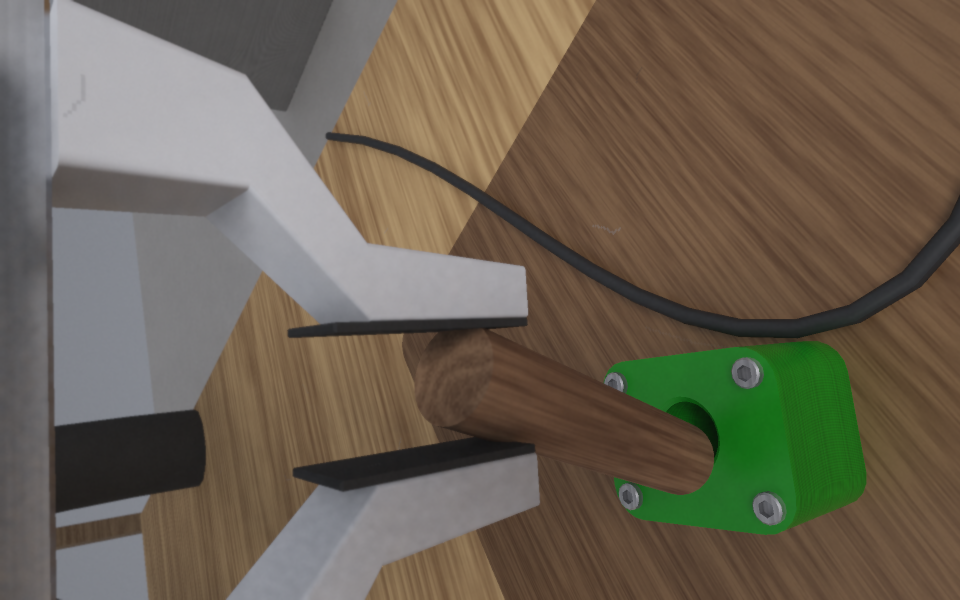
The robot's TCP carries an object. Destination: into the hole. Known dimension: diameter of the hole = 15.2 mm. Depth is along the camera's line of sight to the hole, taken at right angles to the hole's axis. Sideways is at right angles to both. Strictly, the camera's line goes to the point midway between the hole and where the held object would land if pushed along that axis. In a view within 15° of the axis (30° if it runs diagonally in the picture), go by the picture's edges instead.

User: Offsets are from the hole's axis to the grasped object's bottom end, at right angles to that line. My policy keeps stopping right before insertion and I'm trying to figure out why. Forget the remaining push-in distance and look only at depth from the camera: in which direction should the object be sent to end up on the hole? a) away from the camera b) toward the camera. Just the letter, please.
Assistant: a
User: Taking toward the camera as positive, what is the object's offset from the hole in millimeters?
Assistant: 4.7 mm
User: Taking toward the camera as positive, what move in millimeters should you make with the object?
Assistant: -4.7 mm
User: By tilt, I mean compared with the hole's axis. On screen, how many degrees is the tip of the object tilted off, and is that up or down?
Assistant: 15°, down
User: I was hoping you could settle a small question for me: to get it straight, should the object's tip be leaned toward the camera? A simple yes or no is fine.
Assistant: Yes
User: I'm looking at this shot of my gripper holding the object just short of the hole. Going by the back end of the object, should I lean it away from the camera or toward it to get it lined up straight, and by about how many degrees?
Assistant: Away from the camera, 16°
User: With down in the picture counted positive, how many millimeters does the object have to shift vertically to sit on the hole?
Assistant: -4.1 mm
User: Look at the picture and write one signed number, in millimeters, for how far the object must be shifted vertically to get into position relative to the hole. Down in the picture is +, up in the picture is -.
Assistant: -4.1 mm
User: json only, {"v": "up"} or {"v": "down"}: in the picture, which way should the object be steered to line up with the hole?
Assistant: {"v": "up"}
